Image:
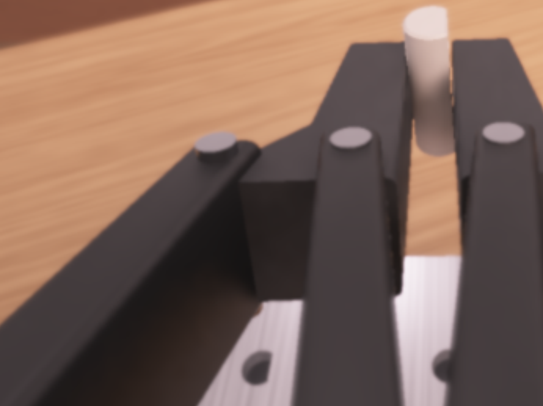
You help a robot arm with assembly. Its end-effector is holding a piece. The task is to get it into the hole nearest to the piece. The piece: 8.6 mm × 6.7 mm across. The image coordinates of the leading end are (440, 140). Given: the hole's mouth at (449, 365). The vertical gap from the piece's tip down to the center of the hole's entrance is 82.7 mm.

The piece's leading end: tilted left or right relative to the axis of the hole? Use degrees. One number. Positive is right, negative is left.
+2
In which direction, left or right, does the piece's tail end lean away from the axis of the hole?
Left
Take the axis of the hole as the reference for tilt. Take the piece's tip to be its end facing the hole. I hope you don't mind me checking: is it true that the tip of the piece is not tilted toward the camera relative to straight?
No
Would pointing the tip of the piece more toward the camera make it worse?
Yes
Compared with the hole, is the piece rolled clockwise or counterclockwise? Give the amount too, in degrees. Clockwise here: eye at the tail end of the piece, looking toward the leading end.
Counterclockwise, 1°
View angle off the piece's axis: 46°
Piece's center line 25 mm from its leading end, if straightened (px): (435, 26)
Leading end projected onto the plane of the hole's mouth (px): (449, 365)
